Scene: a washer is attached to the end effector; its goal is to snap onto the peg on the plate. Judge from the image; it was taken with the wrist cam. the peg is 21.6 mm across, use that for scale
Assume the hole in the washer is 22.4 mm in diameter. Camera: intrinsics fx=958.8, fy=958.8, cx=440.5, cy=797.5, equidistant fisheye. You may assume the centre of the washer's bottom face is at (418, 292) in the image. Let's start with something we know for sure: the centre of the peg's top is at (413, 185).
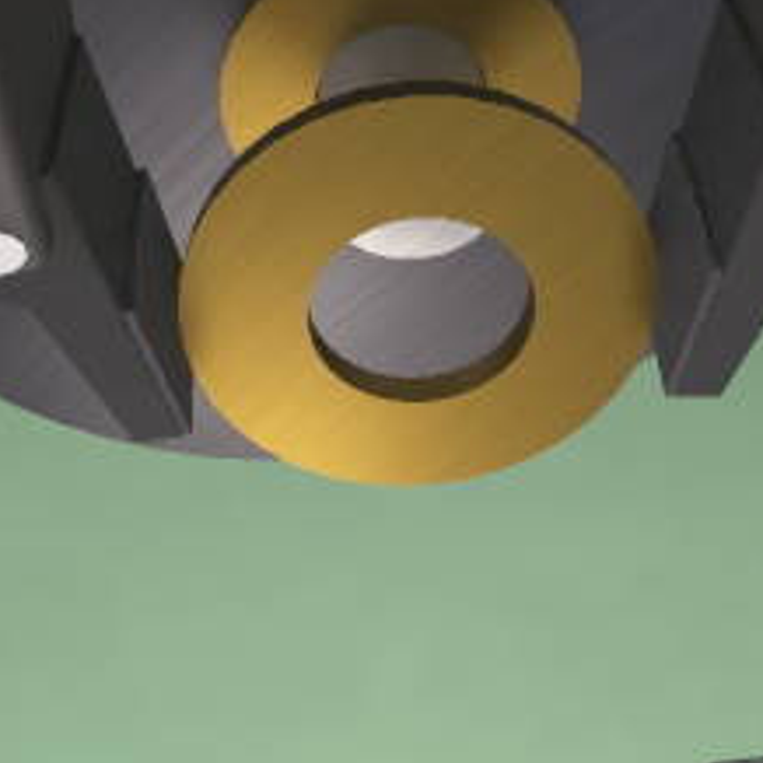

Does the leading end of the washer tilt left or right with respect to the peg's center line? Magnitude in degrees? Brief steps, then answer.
Leading end at (418, 292)
10 mm back along its center line: (427, 347)
If it were straight, that would be at (425, 356)
The difference has a component of 2.6 px right
At about 10.7 px/mm, that's 2.6 / 10.7 = 0.2 mm
Its rear end leans asin(0.2 / 10) = 1° that way, so its leading end points left
Answer: left, 1 degree
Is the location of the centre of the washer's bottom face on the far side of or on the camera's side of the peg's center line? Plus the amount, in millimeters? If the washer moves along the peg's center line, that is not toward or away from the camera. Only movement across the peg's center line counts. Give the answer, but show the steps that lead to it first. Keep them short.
Leading end at (418, 292), peg at (413, 185)
Gap along the axis ≈ 19.0 mm
Pushed straight on, it lands at (407, 195)
Its miss has a component of 8.5 px away from the camera
Scale that way ≈ 6.98 px/mm
Offset = 8.5 / 6.98 = 1.2 mm
Answer: far side, 1.2 mm
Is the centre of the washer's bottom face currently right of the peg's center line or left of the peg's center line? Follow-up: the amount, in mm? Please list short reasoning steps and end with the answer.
Leading end at (418, 292), peg at (413, 185)
Gap along the axis ≈ 19.0 mm
Pushed straight on, it lands at (407, 195)
Its miss has a component of 7.3 px left
Scale that way ≈ 8.84 px/mm
Offset = 7.3 / 8.84 = 0.8 mm
Answer: left, 0.8 mm
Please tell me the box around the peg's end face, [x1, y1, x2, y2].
[317, 106, 508, 257]
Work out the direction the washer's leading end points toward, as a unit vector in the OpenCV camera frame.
[-0.10, -0.88, 0.46]
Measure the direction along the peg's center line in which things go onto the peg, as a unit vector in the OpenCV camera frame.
[-0.08, -0.93, 0.36]
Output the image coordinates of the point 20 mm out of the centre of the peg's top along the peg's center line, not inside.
(426, 288)
